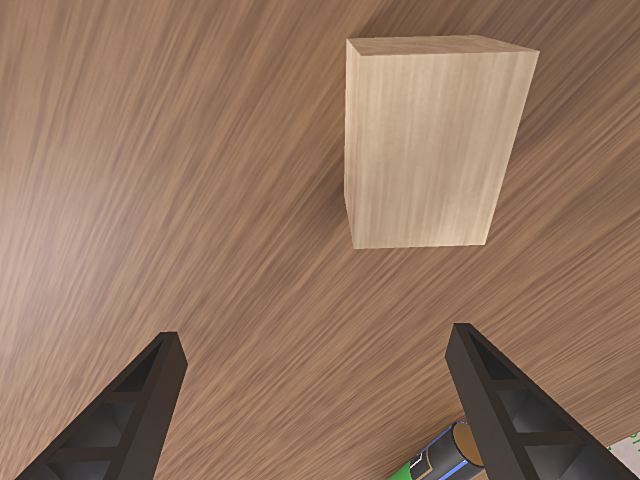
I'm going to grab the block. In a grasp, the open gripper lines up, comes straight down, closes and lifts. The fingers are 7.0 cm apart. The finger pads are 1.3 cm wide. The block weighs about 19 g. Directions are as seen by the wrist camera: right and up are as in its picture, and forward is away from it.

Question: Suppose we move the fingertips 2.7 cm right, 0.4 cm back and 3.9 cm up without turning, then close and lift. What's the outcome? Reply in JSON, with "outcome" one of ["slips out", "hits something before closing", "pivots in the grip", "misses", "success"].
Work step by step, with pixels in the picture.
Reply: Open fingertips: (284, 198) and (562, 191)
Their height above the table: 1.3 cm
Way in: clear.
The fingers overlap it by 1.4 cm from their tips.
Width at the pads: 3.0 cm
Once gripped, the pads press on it head-on.
Weight: about 19 g
Center of mass: (415, 141), 1.6 cm horizontally from the middle of where it's gripped
The pads can hold that.
Answer: {"outcome": "success"}

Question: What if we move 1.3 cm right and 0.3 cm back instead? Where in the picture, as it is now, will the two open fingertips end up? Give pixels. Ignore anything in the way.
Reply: (228, 351) and (501, 343)
